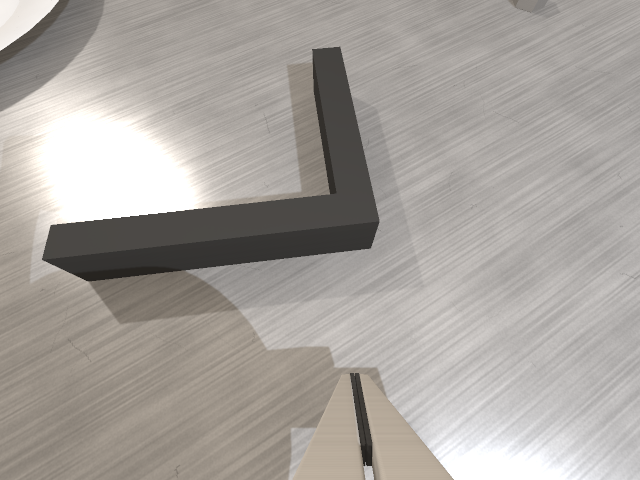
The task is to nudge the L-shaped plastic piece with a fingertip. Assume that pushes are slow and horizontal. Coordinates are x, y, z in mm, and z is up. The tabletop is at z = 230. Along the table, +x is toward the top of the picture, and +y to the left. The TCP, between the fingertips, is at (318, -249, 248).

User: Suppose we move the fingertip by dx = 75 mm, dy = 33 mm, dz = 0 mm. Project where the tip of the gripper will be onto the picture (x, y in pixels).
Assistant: (270, 190)

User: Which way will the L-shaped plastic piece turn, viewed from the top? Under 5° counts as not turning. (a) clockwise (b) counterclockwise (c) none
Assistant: c

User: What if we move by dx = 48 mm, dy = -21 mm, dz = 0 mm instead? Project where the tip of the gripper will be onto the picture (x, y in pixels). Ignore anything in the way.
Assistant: (403, 247)

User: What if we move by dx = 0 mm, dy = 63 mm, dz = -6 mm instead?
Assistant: (174, 381)
